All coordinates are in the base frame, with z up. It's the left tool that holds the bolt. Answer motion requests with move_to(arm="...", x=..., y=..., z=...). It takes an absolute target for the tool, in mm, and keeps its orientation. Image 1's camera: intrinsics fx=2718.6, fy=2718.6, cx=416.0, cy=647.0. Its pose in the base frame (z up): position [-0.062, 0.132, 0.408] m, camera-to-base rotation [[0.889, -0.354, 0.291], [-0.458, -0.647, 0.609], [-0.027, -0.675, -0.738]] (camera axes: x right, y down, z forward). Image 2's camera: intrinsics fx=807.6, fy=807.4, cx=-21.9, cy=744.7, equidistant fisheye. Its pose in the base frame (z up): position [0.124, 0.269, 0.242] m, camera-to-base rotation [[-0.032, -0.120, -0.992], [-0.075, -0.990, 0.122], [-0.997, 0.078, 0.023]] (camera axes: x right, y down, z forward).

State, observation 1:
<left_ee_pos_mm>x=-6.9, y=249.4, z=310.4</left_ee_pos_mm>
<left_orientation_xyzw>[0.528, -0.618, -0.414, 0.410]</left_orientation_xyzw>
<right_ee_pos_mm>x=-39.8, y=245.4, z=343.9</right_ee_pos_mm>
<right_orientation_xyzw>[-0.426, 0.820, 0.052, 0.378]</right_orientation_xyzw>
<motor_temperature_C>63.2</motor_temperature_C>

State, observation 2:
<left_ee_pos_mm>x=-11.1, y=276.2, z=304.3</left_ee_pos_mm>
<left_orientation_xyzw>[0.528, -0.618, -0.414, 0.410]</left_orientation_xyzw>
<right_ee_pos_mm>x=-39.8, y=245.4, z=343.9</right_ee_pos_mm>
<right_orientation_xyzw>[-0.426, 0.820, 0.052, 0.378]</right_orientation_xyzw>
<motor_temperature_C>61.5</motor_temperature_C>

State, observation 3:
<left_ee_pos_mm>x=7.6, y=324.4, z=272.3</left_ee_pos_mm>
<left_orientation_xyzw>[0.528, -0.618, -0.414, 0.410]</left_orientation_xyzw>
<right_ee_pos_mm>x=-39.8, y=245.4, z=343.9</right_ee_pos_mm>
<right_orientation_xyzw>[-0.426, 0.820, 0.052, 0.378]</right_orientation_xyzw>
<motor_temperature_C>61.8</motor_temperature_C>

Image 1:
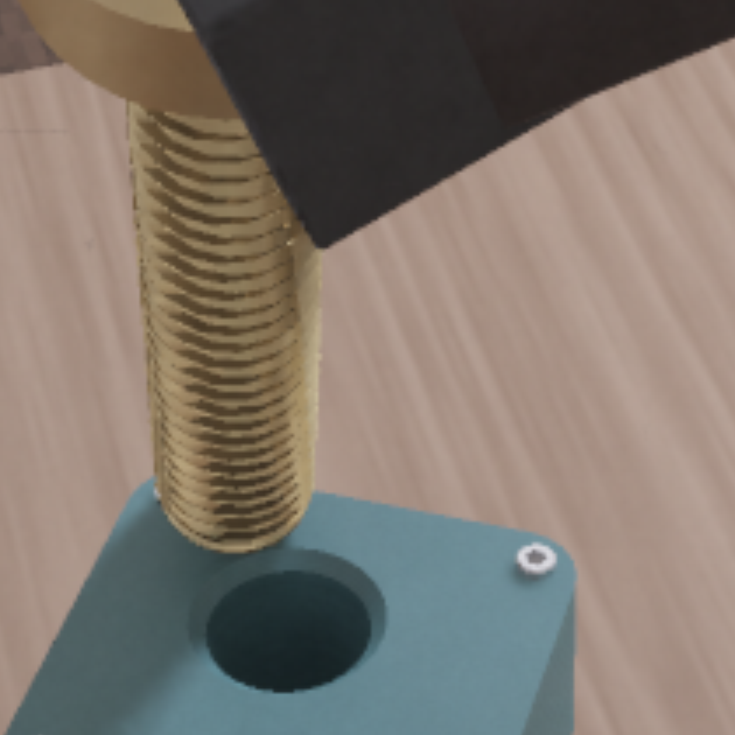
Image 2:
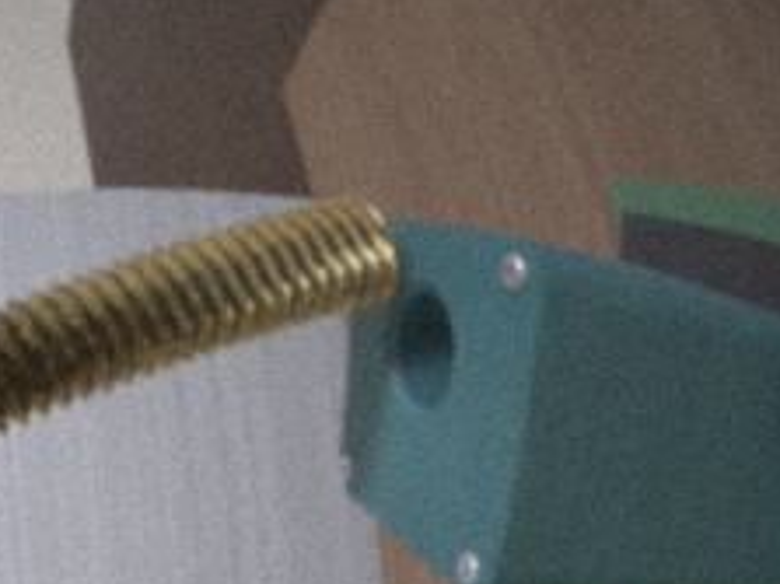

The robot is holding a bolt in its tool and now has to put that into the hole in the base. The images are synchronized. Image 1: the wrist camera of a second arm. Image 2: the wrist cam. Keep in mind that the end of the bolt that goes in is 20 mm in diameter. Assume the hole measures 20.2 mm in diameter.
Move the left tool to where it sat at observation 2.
move_to(arm="left", x=-11.1, y=276.2, z=304.3)

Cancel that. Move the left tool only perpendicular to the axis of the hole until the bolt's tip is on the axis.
move_to(arm="left", x=5.1, y=304.5, z=272.3)
